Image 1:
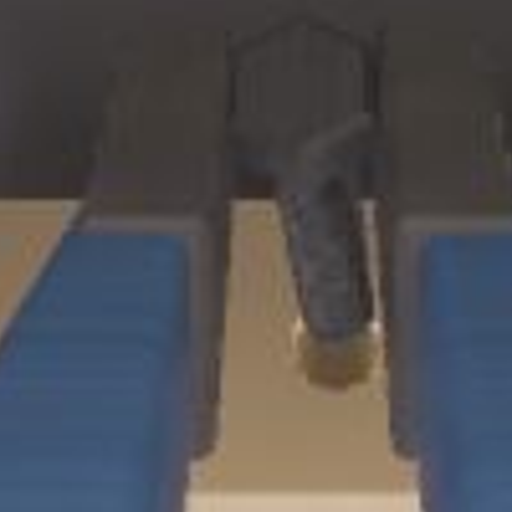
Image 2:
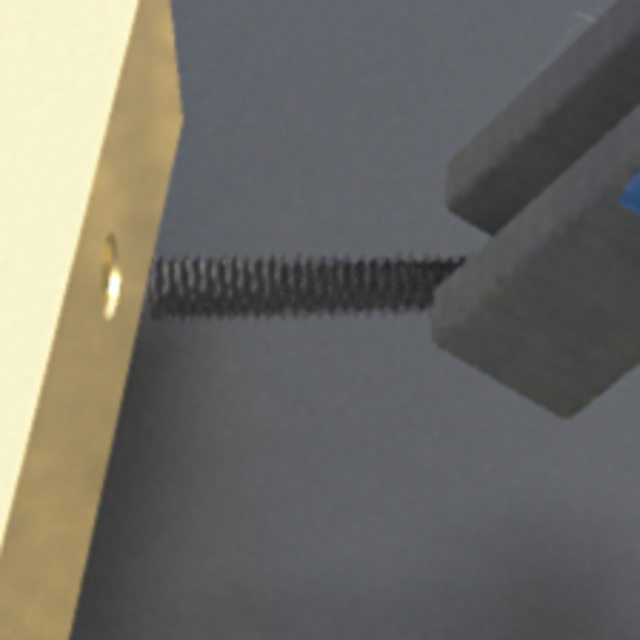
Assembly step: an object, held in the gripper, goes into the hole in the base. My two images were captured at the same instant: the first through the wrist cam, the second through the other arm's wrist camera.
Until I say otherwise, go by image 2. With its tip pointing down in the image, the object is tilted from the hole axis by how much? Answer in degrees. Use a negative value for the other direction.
+3
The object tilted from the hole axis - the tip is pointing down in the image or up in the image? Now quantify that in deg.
3 degrees down
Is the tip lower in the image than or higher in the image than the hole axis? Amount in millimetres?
1.0 mm lower
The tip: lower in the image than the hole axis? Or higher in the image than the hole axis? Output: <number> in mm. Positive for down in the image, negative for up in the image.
+1.0
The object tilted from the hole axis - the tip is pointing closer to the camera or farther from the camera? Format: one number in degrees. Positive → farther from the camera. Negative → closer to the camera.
-3
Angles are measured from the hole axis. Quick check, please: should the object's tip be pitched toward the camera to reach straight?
No
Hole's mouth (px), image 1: (337, 347)
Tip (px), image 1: (338, 314)
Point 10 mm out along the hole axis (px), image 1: (339, 297)
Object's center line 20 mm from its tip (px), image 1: (320, 203)
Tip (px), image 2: (152, 289)
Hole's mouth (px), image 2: (109, 276)
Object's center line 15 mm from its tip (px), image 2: (324, 286)
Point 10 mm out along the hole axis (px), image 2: (223, 280)
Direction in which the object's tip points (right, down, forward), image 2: [-0.99, 0.02, 0.15]
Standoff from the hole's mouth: 3.6 mm
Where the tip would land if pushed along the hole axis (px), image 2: (111, 287)
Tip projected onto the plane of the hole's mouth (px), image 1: (337, 332)
